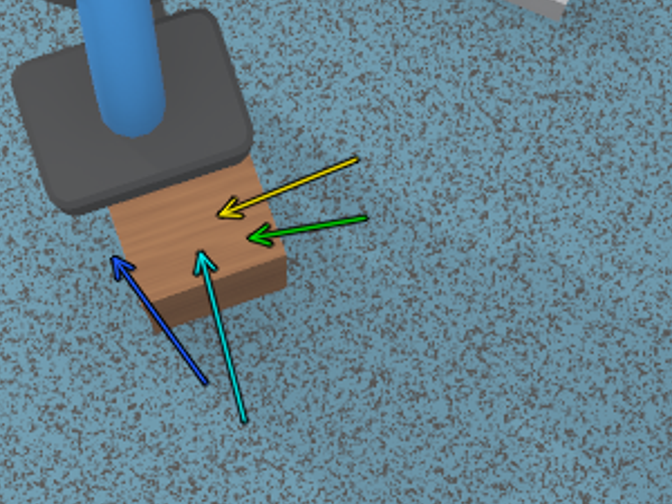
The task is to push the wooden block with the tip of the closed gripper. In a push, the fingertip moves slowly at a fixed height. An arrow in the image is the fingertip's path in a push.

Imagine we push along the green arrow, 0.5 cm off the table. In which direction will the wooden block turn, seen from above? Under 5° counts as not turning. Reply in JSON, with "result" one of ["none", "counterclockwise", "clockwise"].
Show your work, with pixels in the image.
The push goes from (365, 217) to (250, 238).
In the image, it goes mostly left.
The center of mass is at (196, 233). Projected to the push's height, it's at (200, 247).
The push's line passes through the center of mass.
Pushing left, through the center of mass, slides it with almost no turn.
Answer: {"result": "none"}
